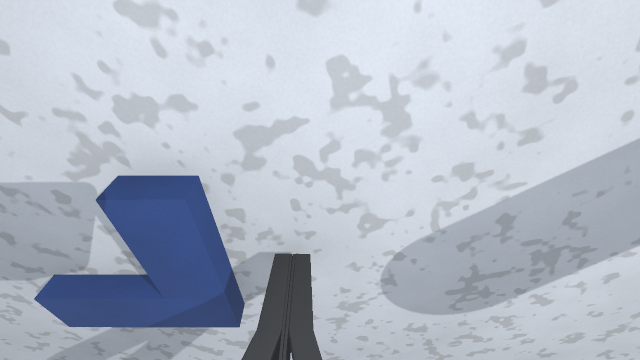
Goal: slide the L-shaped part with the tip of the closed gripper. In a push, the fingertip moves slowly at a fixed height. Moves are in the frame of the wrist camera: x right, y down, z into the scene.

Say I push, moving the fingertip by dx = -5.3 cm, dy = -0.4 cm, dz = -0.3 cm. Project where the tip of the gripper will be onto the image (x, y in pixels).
(164, 258)

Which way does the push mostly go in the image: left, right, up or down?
left

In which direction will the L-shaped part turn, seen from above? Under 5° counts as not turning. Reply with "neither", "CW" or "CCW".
CCW

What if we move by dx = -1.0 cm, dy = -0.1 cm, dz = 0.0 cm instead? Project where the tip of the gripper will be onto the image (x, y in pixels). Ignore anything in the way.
(270, 264)
